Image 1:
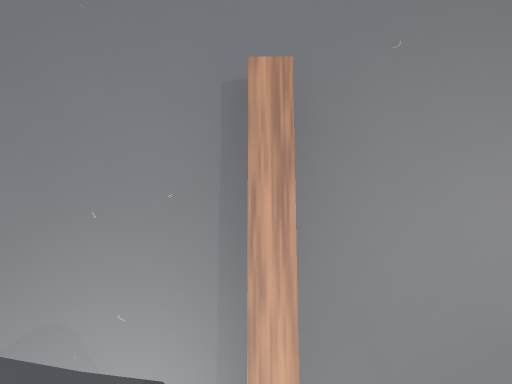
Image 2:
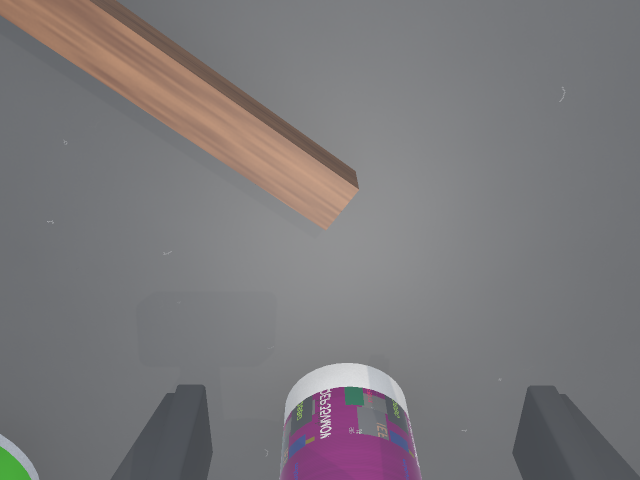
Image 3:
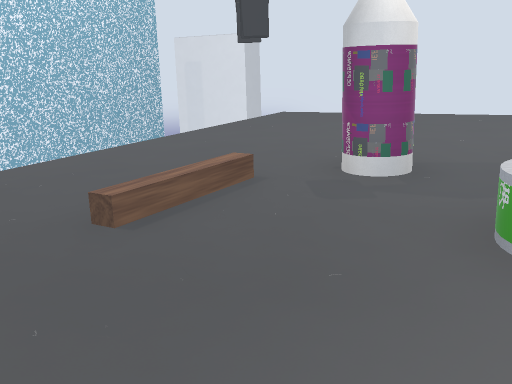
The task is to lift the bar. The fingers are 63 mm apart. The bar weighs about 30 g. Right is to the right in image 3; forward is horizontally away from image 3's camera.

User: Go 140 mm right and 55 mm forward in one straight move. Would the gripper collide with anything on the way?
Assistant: Yes
